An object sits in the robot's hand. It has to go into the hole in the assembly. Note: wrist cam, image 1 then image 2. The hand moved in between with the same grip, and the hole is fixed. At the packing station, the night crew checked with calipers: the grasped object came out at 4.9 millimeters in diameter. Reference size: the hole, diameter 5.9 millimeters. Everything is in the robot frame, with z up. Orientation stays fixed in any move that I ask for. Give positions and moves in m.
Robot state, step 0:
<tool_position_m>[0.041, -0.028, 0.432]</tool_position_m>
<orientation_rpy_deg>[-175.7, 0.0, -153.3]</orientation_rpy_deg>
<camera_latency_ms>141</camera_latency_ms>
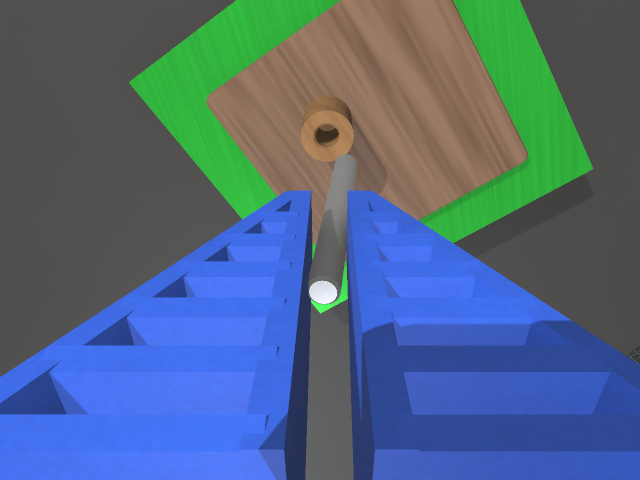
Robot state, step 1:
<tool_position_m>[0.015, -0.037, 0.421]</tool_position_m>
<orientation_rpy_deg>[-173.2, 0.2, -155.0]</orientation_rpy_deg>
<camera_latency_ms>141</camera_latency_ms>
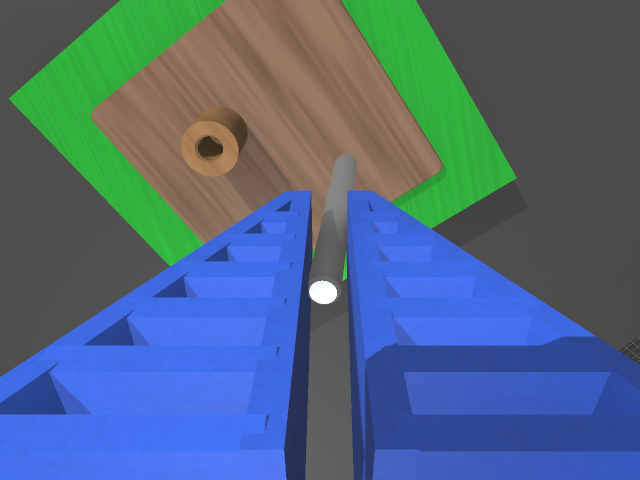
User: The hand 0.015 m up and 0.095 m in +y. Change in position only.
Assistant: [0.000, 0.095, 0.015]
